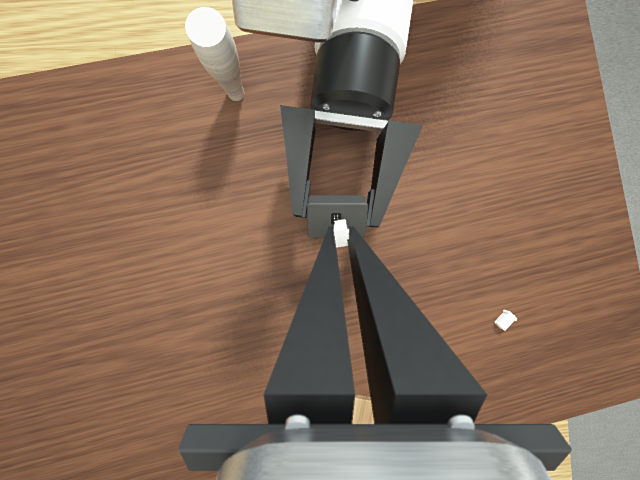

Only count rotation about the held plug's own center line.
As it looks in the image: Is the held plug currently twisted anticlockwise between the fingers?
Yes
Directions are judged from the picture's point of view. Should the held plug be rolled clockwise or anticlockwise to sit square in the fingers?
Clockwise
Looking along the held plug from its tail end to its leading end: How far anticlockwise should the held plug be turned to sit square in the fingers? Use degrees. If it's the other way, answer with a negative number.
-13
